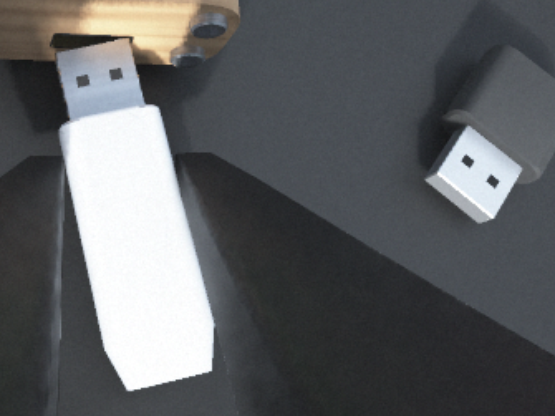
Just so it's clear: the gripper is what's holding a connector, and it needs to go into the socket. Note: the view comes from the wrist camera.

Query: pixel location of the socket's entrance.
(91, 41)
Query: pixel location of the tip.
(91, 49)
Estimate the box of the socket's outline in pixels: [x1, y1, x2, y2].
[51, 33, 132, 49]
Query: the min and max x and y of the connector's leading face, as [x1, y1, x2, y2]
[54, 36, 128, 61]
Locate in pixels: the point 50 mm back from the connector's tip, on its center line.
(167, 372)
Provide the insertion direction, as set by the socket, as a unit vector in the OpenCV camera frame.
[-0.04, -0.92, 0.39]
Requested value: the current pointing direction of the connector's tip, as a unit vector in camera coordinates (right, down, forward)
[-0.22, -0.92, 0.31]
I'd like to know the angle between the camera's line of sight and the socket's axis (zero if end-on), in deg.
65 degrees
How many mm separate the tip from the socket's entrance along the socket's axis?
1.3 mm
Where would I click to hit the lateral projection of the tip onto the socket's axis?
(92, 49)
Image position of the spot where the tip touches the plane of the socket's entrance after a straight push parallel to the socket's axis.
(91, 41)
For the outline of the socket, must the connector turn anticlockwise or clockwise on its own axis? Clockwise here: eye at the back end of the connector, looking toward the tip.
clockwise
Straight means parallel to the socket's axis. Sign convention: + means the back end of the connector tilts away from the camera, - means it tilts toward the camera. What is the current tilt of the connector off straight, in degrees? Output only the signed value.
+4
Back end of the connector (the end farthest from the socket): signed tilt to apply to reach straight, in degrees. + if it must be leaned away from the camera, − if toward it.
-4°
